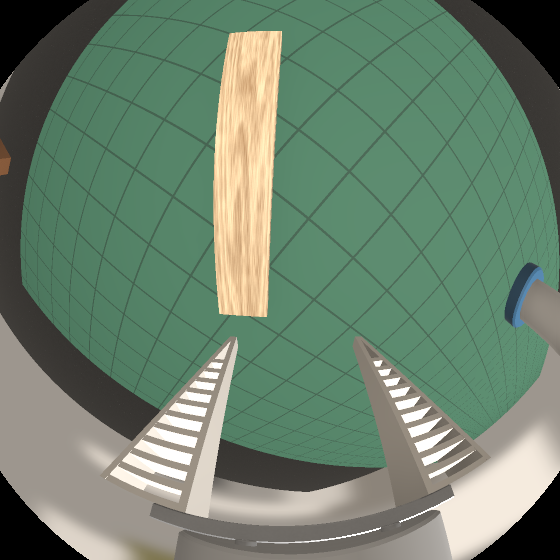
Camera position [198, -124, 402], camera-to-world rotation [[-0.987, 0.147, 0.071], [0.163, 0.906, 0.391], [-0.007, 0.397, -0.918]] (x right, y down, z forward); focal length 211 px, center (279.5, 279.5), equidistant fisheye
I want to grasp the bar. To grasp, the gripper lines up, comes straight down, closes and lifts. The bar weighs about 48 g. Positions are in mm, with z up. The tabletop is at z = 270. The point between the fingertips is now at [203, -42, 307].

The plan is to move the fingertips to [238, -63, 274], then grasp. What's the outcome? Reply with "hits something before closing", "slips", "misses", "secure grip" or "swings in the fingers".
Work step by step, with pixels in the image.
Open fingertips: [192, 292] and [289, 294]
Their height above the table: 4 mm
Way in: clear.
The fingers overlap it by 8 mm from their tips.
Width at the pads: 33 mm
Once gripped, the pads press on it head-on.
Weight: about 48 g
Center of mass: [244, 162], 86 mm horizontally from the middle of where it's gripped
The pads can hold that.
Answer: secure grip

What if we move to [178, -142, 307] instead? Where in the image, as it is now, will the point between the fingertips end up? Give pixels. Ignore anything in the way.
[320, 147]

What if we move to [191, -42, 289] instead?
[311, 322]
